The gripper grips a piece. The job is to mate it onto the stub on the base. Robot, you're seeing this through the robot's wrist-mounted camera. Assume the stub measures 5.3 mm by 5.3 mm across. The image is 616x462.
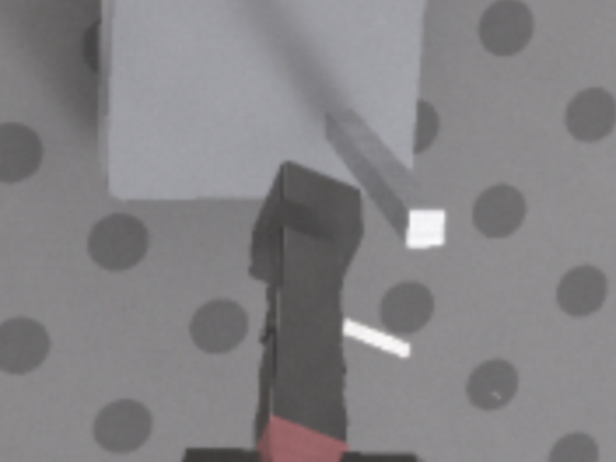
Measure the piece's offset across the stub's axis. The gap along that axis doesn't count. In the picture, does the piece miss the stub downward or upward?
It misses upward in the picture.
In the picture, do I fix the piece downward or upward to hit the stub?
Fix it downward in the picture.
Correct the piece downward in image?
Yes
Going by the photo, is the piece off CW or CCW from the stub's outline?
It's off 19.3° CW.
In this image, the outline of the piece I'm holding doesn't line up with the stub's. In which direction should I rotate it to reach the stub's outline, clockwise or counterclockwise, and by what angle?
Counterclockwise, 19.3°.
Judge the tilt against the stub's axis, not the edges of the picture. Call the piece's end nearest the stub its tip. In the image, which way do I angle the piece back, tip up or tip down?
Tip down
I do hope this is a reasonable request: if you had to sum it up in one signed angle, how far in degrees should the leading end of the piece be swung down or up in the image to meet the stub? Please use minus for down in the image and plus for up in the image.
-1.7°
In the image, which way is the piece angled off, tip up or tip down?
Tip up
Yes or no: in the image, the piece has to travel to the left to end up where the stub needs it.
No
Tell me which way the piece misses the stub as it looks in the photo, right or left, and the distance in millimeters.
Left, 20 millimeters
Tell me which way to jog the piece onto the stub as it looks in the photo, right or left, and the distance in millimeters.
Right, 20 millimeters
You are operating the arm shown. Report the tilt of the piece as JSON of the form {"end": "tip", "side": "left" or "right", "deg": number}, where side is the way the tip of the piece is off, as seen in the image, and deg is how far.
{"end": "tip", "side": "right", "deg": 13.4}
